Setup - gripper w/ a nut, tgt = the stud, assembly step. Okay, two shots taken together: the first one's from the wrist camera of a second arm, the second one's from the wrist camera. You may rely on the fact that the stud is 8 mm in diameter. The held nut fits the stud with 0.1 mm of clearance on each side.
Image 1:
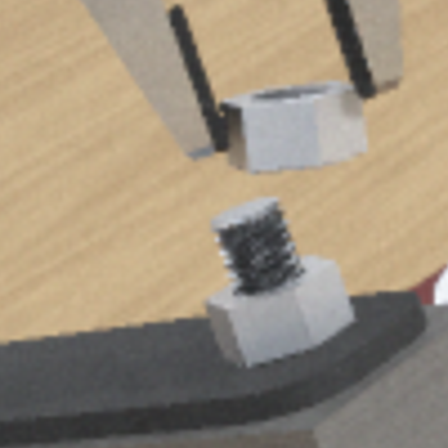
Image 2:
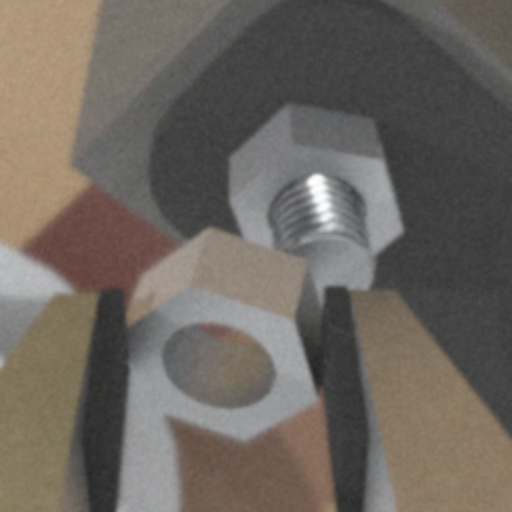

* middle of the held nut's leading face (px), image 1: (297, 160)
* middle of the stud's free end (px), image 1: (244, 210)
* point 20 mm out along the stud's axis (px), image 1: (179, 24)
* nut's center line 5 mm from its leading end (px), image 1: (291, 111)
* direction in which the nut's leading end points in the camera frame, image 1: [0.13, 0.94, 0.32]
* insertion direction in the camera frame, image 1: [0.33, 0.88, 0.34]
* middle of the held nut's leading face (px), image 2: (236, 304)
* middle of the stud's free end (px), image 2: (325, 276)
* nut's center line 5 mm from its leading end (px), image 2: (223, 349)
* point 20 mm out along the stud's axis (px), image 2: (350, 475)
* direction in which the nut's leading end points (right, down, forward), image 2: [0.21, -0.56, 0.80]
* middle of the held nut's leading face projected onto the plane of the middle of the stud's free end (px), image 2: (236, 279)
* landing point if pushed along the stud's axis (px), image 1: (306, 187)
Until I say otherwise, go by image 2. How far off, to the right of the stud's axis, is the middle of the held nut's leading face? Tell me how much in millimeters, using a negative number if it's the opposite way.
-6.8
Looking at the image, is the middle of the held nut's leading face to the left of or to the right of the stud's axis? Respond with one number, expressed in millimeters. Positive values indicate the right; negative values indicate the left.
-6.8
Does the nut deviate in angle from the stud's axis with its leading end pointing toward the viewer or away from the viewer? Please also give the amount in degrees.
0 degrees
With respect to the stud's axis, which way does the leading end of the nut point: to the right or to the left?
right
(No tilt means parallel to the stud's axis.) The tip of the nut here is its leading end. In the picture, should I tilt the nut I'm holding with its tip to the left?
Yes
